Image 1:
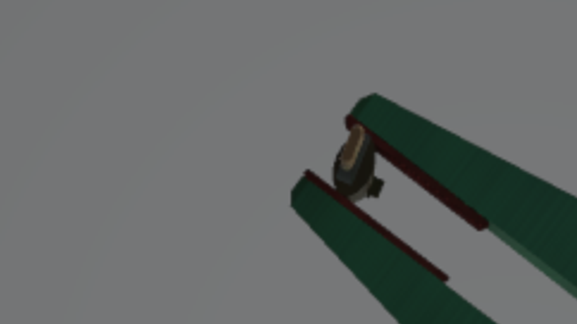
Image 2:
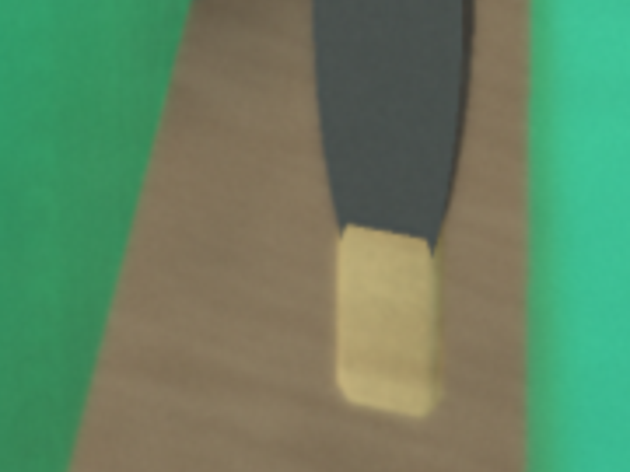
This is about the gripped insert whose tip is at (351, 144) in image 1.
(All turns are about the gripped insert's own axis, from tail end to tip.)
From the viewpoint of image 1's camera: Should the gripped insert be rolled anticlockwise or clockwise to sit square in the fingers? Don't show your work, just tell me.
Clockwise
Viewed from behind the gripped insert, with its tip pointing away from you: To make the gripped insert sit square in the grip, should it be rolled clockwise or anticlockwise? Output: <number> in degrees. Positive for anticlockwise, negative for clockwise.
15
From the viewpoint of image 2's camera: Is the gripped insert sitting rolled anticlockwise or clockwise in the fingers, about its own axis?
Clockwise
